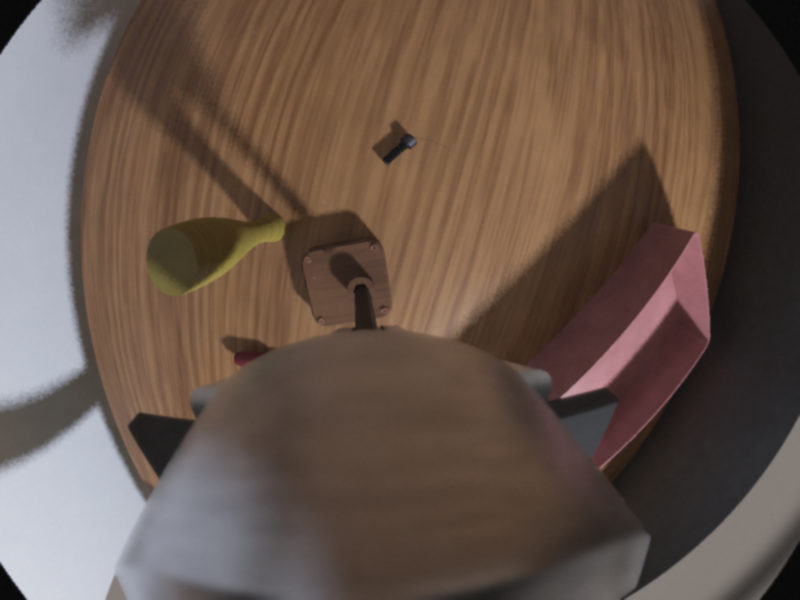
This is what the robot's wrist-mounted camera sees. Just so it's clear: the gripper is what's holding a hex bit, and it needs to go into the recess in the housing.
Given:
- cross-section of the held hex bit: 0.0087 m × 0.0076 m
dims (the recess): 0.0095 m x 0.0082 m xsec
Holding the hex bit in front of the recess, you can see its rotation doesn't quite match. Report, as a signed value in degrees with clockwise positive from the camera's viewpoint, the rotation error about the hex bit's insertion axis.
+7.1 degrees
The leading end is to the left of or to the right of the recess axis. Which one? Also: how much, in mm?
right, 0.8 mm
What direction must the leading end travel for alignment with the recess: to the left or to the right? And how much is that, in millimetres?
left, 0.8 mm
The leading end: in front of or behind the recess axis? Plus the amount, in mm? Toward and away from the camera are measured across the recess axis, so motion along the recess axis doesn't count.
in front, 1.1 mm
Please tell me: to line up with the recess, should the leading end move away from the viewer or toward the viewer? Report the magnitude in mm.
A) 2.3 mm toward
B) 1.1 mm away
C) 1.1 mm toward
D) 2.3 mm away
B
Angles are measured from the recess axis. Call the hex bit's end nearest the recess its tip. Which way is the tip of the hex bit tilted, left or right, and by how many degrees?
Left, 1.9 degrees
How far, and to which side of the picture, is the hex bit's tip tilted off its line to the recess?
1.9° to the left
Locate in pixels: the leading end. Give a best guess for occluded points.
(362, 293)
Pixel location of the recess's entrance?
(361, 290)
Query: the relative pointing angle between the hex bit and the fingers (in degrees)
2.2°
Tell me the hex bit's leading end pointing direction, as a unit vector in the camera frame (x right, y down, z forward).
[-0.13, -0.33, 0.94]
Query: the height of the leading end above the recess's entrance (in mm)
8.3 mm
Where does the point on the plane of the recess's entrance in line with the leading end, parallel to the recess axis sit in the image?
(362, 289)
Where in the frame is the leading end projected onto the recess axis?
(360, 295)
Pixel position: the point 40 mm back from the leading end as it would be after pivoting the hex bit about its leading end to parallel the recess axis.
(362, 322)
